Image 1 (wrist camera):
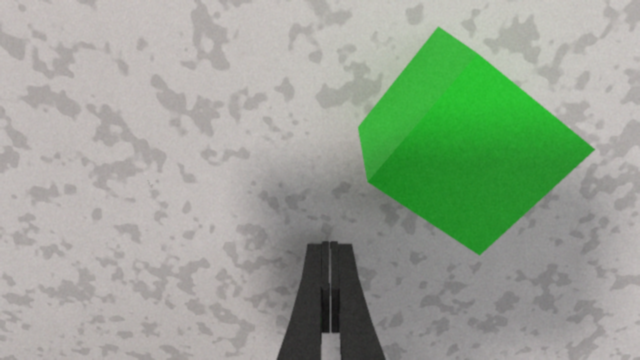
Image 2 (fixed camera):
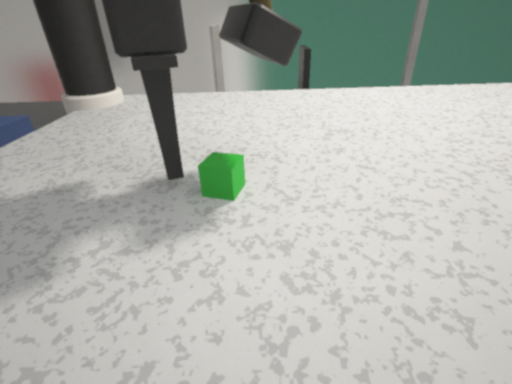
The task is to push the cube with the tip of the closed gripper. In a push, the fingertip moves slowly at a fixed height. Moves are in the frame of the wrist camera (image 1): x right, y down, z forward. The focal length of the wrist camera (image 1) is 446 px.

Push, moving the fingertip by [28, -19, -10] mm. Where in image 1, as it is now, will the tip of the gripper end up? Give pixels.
[465, 179]

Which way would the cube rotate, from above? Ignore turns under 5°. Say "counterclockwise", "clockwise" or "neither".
counterclockwise
